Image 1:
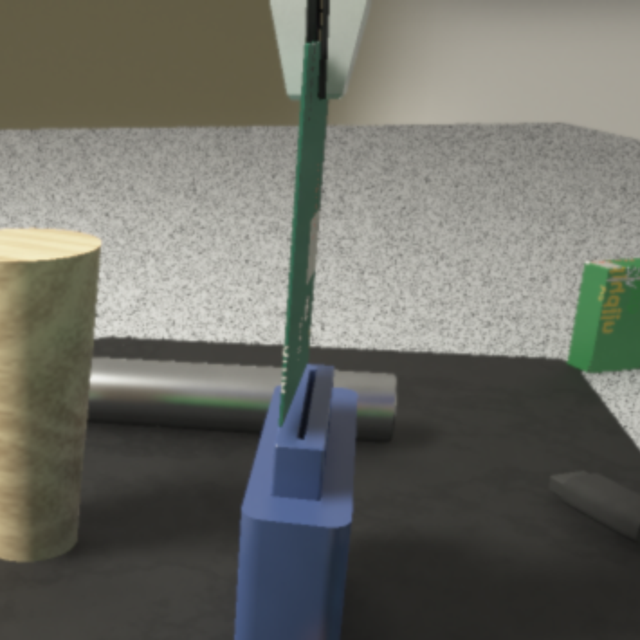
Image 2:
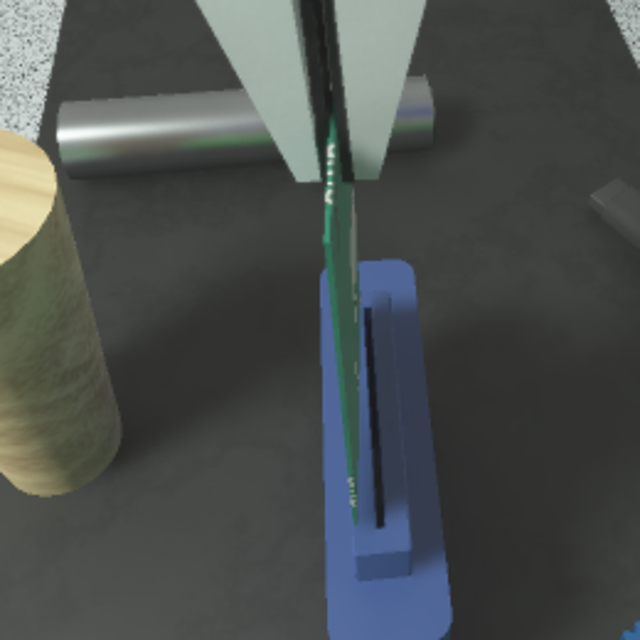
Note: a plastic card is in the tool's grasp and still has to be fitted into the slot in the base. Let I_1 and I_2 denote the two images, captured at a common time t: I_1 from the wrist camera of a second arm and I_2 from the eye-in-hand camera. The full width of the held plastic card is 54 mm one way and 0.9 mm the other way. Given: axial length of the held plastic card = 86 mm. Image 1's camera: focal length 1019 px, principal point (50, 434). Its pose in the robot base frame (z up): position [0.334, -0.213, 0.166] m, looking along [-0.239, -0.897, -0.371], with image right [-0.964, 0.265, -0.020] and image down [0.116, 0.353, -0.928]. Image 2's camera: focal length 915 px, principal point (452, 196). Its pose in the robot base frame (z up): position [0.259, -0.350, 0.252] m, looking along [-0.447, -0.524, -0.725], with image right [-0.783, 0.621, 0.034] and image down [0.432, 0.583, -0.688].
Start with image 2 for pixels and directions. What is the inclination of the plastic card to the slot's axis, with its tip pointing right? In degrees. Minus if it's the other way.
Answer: 0
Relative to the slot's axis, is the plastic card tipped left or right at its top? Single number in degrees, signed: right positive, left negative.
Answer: 0
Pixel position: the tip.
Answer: (357, 404)
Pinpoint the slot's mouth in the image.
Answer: (373, 407)
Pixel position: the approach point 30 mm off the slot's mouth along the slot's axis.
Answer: (369, 327)
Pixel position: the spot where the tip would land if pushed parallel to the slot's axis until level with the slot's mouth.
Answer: (357, 411)
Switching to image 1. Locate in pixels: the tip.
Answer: (294, 391)
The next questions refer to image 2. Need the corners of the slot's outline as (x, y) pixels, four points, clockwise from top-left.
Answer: (363, 310), (370, 309), (384, 523), (376, 523)
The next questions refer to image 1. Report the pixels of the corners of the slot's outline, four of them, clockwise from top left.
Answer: (310, 370), (315, 370), (304, 438), (297, 437)
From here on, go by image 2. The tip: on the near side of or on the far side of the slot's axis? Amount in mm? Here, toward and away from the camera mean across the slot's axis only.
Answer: near side, 0.7 mm
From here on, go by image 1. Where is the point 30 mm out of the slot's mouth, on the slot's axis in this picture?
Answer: (316, 289)
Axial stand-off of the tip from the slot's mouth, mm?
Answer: 2.7 mm
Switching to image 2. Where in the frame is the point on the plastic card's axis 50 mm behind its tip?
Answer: (345, 258)
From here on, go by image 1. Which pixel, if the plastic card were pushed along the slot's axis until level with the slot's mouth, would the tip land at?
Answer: (294, 401)
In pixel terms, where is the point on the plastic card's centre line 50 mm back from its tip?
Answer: (308, 198)
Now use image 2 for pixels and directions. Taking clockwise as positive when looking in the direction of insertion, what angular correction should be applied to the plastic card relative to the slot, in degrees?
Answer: -3°
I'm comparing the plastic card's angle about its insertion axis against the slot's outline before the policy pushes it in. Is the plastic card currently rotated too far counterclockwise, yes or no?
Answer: No.
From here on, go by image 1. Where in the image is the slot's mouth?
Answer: (307, 401)
